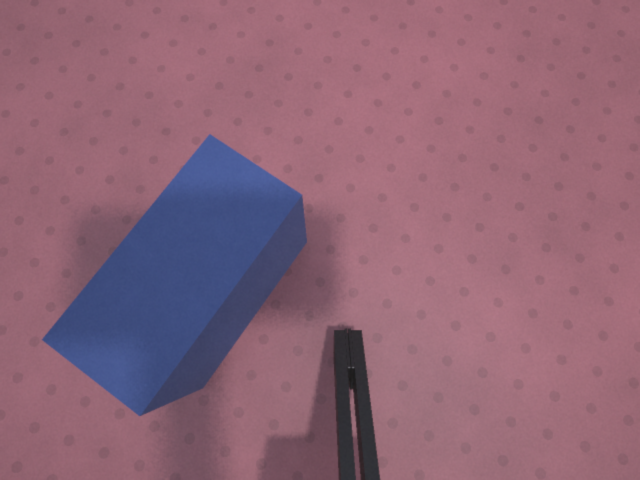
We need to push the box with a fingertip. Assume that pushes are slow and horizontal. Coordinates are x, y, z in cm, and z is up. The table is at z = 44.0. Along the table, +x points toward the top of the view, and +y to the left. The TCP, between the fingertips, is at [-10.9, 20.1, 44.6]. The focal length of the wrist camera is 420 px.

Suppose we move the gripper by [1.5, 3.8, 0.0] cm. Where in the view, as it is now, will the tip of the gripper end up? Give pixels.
[234, 293]

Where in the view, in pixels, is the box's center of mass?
[206, 279]

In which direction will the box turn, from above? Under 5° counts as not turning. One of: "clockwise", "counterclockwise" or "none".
none

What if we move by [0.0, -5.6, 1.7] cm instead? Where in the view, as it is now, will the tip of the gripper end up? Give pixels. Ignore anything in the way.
[541, 339]

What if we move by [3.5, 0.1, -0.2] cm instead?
[341, 236]
